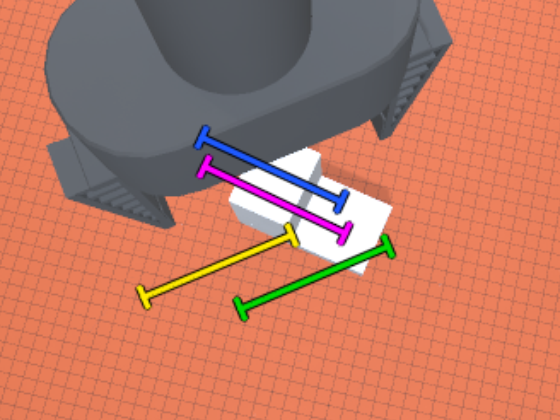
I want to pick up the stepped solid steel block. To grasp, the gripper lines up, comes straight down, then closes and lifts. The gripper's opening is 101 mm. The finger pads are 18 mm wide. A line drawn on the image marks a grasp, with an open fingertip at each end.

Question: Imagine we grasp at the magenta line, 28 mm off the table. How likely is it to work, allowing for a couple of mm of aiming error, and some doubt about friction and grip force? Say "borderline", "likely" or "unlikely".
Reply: likely
